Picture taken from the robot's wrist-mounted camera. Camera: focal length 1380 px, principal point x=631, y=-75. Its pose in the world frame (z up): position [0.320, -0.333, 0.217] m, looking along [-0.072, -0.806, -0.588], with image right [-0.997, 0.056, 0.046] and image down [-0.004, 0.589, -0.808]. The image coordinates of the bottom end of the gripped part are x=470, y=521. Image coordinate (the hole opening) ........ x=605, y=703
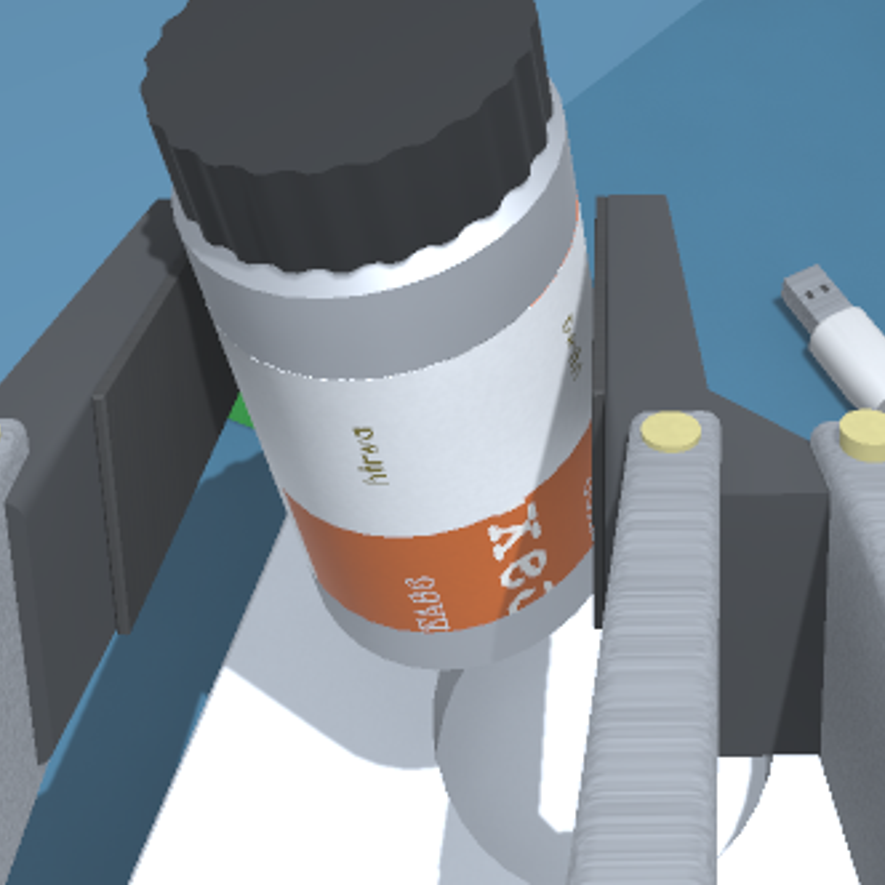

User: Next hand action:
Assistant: Tilt the gripped part's tail end 8° right and 3° closer to the camera, pivoting on its leading end. Move the gripped part 18.1 mm right and 5.8 mm closer to the camera. Then push it straight in.
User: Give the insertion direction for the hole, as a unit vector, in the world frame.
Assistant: [0.00, 0.00, -1.00]
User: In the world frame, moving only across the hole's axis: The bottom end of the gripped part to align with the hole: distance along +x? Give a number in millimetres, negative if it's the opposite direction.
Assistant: -17.9
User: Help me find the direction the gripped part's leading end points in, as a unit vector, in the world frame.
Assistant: [-0.14, 0.05, -0.99]
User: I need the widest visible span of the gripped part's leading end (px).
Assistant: 291 px
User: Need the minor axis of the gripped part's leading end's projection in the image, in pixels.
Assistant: 243 px
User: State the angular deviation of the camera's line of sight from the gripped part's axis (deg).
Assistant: 35°
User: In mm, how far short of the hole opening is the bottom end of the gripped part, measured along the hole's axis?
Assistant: 36.0 mm
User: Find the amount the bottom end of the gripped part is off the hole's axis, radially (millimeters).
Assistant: 18.9 mm
